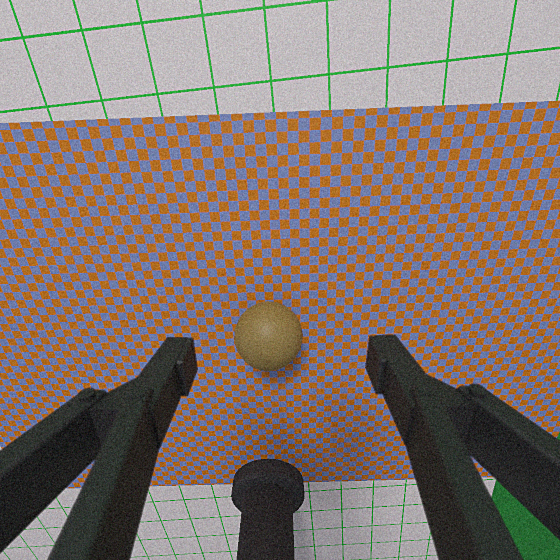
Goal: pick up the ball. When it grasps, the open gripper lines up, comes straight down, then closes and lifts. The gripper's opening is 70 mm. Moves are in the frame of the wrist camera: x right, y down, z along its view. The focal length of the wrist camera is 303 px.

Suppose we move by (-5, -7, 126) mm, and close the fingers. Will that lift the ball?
No
